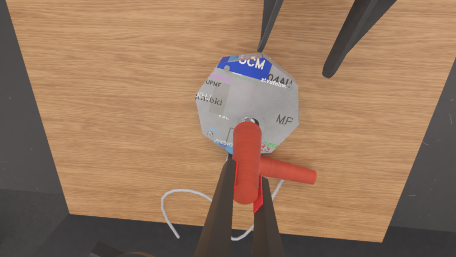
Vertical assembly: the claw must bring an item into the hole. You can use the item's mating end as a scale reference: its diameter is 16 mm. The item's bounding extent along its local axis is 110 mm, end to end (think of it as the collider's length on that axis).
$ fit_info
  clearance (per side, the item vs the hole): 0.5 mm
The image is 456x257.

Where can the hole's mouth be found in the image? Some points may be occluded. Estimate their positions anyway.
(251, 125)

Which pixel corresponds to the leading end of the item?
(247, 123)

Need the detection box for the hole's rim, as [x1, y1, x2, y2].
[243, 118, 259, 132]

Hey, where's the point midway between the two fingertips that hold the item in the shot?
(245, 172)

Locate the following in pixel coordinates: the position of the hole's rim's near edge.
(251, 118)

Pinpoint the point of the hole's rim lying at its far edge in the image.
(251, 132)

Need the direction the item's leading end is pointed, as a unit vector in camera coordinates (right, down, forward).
[0.09, -0.43, 0.90]

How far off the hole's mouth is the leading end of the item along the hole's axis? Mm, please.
Can't tell exactly from this far: probably 0 to 26 mm. A closer look would help.

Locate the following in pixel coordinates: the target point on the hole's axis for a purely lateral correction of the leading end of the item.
(251, 128)

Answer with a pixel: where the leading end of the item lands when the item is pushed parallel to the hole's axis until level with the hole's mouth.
(248, 120)

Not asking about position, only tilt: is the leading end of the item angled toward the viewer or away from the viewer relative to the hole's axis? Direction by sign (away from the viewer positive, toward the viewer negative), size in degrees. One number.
-0.2

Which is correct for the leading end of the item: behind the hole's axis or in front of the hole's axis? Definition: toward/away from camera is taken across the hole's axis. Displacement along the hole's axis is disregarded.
In front
